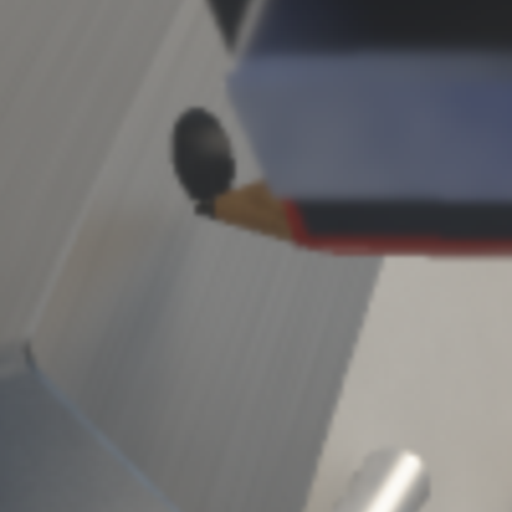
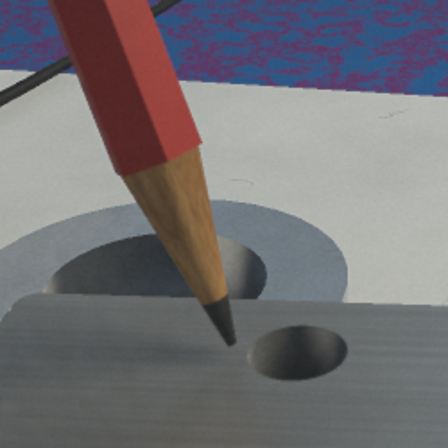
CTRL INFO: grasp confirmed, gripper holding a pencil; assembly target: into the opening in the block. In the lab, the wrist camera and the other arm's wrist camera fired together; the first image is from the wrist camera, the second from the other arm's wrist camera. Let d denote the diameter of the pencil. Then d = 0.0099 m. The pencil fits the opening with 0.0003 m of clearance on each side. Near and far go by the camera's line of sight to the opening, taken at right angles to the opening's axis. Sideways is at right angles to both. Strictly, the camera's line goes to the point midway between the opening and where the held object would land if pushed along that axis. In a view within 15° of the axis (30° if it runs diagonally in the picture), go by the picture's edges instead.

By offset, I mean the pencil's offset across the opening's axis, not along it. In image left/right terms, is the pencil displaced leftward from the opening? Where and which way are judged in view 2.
Yes
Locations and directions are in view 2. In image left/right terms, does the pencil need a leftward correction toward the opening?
No
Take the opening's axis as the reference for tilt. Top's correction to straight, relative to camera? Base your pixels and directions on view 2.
14° toward the camera.
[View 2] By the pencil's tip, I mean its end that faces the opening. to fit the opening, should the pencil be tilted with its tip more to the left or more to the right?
left
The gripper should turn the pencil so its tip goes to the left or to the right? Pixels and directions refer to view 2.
So the tip goes to the left.
